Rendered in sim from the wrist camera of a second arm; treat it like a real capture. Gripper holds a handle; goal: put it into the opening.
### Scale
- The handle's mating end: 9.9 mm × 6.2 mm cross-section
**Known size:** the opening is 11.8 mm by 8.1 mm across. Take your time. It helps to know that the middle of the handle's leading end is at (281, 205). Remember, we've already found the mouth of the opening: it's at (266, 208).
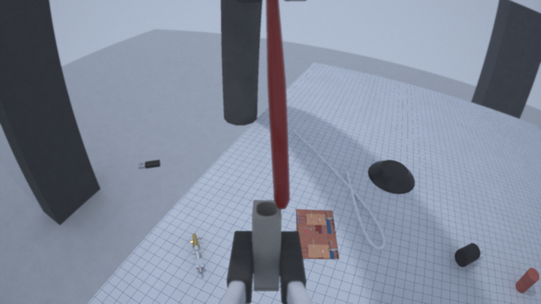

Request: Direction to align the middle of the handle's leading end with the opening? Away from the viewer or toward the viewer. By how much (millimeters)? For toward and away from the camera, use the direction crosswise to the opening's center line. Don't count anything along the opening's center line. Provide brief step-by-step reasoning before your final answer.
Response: Leading end at (281, 205), opening at (266, 208)
Gap along the axis ≈ 1.2 mm
Pushed straight in, it lands at (281, 208)
Its miss has a component of 0.9 px away from the viewer
Scale that way ≈ 1.23 px/mm
Offset = 0.9 / 1.23 = 0.7 mm
So: Toward, 0.7 mm
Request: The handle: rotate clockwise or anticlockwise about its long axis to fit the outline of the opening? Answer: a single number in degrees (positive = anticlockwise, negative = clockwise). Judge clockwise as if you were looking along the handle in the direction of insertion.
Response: 0
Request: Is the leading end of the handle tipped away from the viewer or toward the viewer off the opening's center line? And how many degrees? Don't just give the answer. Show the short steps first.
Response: If it were straight, the handle would be seen about 61° from end-on
It's seen about 58° from end-on
Its back end leans 61 - 58 = 3° toward the viewer, so its leading end points away from the viewer
So: Away, 3°
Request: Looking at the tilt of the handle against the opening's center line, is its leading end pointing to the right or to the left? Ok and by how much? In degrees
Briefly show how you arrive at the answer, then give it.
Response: Leading end at (281, 205)
50 mm back along its center line: (276, 75)
If it were straight, that would be at (285, 74)
The difference has a component of 9.1 px to the left
At about 2.95 px/mm, that's 9.1 / 2.95 = 3.1 mm
Its back end leans asin(3.1 / 50) = 4° that way, so its leading end points to the right
So: Right, 4°
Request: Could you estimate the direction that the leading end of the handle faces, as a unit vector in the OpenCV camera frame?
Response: [0.05, 0.93, 0.37]
